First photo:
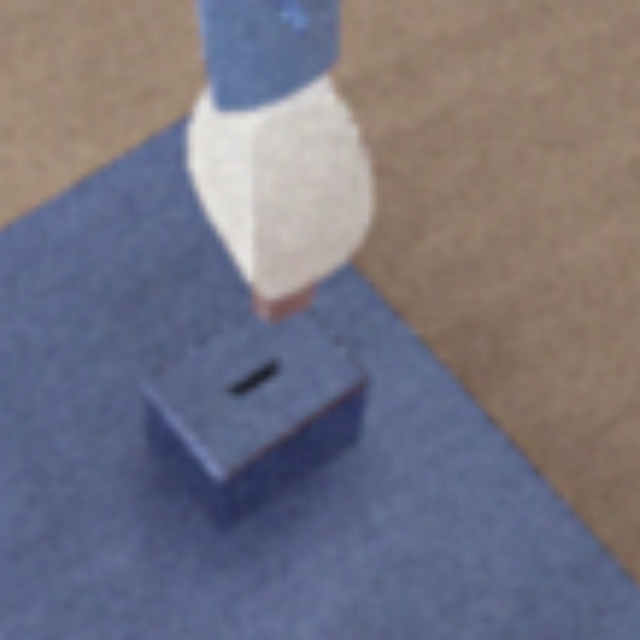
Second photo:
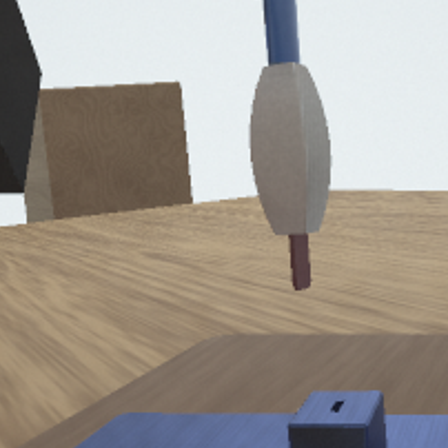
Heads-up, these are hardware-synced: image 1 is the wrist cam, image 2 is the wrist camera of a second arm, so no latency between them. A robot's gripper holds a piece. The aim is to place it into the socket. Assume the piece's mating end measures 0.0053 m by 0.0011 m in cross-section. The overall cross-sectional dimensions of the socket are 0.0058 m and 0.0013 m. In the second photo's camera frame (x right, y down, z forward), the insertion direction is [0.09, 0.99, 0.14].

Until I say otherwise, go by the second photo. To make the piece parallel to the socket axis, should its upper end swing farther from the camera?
no

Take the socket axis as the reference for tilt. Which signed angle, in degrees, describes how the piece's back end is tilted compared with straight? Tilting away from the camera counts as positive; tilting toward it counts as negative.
+5°

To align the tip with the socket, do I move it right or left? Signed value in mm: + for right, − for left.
3.9

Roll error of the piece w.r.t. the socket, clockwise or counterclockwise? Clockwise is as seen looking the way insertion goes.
clockwise

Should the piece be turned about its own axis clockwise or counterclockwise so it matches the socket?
counterclockwise

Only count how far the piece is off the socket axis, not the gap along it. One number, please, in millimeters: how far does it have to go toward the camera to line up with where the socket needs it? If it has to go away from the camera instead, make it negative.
+1.4 mm

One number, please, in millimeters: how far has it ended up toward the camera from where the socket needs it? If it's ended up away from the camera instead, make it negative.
-1.4 mm
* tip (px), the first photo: [289, 310]
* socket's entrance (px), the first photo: [256, 379]
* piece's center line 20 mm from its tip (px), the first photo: [281, 181]
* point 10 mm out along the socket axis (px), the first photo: [259, 321]
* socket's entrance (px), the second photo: [337, 406]
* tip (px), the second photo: [301, 289]
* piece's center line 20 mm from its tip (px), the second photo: [291, 155]
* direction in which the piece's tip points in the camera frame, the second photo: [0.08, 1.00, 0.05]
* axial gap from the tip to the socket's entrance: 18.0 mm
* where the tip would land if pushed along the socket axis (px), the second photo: [311, 405]
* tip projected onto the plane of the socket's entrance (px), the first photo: [281, 417]

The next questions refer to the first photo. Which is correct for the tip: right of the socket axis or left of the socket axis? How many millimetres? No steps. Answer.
2.3 mm right
